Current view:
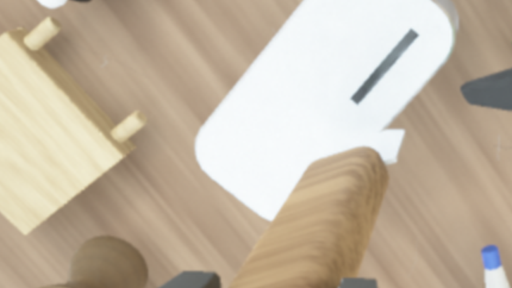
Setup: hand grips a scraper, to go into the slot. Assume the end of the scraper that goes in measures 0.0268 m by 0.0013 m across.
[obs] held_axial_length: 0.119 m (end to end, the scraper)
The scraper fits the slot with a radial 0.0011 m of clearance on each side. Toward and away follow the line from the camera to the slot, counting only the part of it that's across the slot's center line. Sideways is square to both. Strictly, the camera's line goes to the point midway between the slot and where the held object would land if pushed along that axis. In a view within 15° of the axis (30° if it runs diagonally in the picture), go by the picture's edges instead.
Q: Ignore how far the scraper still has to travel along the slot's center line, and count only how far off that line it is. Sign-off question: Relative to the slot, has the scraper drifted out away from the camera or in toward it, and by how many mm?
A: Out away from the camera, 21.0 mm
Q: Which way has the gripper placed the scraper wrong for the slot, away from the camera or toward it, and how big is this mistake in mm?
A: Away from the camera, 21.0 mm.
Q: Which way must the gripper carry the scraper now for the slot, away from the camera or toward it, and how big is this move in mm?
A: Toward the camera, 21.0 mm.
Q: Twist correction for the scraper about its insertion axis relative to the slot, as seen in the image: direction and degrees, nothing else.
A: counterclockwise 30°
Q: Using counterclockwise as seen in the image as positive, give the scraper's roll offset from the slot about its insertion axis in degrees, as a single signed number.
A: -30
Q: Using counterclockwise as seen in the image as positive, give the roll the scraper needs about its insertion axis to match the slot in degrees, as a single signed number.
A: 30
